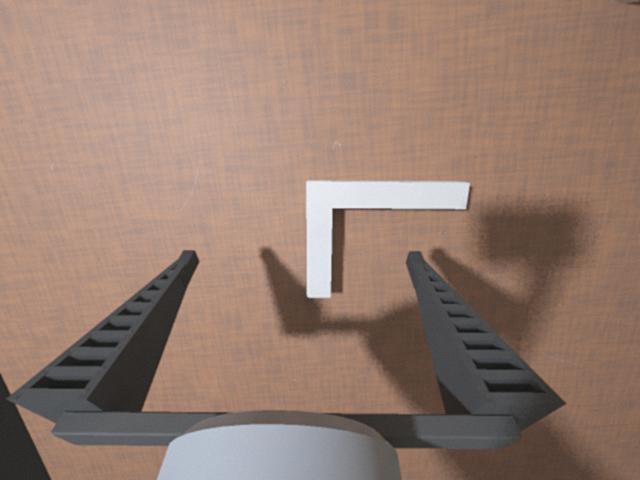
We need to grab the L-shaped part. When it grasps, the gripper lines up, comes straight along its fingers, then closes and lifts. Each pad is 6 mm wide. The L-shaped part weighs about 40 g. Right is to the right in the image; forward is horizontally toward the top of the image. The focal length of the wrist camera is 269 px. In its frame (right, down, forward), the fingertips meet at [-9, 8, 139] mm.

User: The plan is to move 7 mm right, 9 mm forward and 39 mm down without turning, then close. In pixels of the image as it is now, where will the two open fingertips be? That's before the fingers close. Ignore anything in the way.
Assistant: [233, 223] and [401, 224]

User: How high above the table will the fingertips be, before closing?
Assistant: 14 mm

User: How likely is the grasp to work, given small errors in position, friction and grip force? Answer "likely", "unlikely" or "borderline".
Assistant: likely

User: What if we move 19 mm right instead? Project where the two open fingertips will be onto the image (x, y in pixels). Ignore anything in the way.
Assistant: [235, 255] and [444, 257]

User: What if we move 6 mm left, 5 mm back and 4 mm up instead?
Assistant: [184, 267] and [397, 268]
